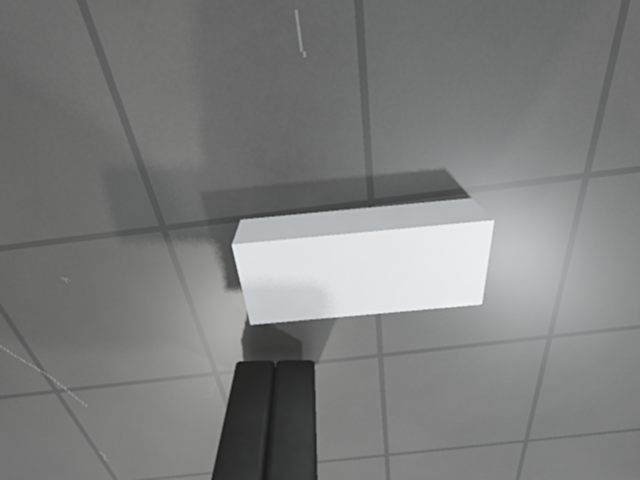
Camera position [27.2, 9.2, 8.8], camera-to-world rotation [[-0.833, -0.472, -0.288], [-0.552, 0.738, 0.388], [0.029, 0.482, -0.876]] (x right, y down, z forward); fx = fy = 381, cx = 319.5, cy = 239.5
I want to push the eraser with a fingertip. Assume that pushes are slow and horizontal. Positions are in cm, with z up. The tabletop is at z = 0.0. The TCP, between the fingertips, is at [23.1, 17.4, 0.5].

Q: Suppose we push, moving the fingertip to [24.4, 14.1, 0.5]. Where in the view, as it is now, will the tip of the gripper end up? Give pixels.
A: [297, 278]

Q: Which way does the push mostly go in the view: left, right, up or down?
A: up

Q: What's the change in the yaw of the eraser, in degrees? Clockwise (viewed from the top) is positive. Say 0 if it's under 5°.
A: 18
